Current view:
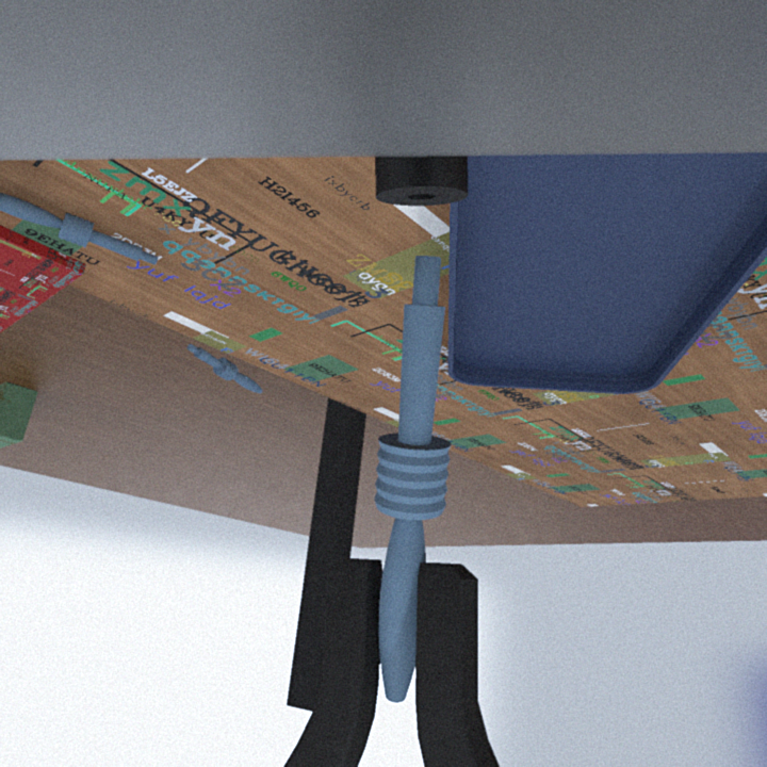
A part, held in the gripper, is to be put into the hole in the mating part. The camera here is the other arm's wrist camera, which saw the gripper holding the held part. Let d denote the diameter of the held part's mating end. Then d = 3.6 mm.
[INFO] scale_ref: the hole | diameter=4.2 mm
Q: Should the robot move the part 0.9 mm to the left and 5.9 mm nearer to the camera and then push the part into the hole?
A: No. That move goes the wrong way. Swing the part's tail end 5° to the right and 3° nearer to the camera, pivoting on its tip. Move the part 0.9 mm to the left and 5.9 mm further from the camera. Then guide it straight in.
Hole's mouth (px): (421, 196)
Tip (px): (428, 256)
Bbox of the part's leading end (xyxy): [415, 255, 441, 257]
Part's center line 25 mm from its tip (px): (415, 431)
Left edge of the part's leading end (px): (415, 255)
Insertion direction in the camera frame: [-0.01, -1.00, -0.07]
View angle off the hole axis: 78°
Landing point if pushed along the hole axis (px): (427, 187)
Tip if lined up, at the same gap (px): (422, 261)
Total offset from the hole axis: 6.0 mm
